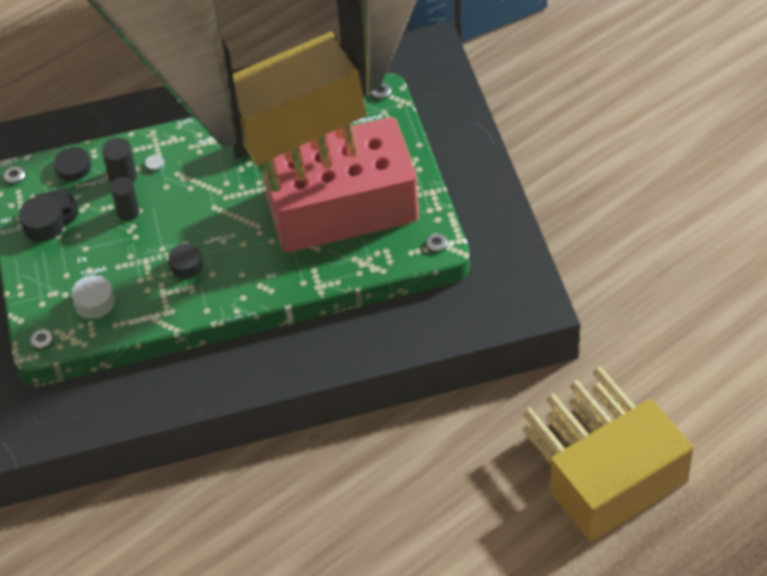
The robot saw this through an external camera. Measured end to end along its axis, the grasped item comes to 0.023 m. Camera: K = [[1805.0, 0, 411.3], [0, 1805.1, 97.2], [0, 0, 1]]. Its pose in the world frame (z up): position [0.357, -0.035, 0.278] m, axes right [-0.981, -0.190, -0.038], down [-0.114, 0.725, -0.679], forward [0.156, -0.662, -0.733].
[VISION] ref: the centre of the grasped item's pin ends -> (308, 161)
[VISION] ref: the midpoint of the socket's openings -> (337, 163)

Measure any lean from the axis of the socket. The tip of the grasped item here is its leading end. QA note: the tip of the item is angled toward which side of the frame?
Right

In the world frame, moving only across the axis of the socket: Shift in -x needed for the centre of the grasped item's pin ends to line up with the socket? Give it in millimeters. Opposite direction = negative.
+4.1

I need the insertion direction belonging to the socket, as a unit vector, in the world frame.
[0.00, 0.00, -1.00]

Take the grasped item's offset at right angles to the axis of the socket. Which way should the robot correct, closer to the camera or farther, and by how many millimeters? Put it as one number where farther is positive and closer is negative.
+2.4 mm

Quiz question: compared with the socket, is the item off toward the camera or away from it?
Toward it

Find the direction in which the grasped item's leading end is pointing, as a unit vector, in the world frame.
[-0.07, -0.04, -1.00]

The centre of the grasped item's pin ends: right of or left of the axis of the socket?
left

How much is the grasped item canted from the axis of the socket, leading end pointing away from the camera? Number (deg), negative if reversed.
+1

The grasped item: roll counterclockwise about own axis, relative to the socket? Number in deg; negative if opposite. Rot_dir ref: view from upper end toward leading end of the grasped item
+11

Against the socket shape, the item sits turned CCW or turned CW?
CCW

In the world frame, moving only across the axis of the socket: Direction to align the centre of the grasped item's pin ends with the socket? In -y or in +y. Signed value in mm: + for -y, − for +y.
+3.8
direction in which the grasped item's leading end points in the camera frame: [0.11, 0.66, 0.75]
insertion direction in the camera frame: [0.04, 0.68, 0.73]
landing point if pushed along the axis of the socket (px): (310, 175)
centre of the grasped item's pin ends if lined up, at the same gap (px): (335, 148)
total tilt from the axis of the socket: 4°
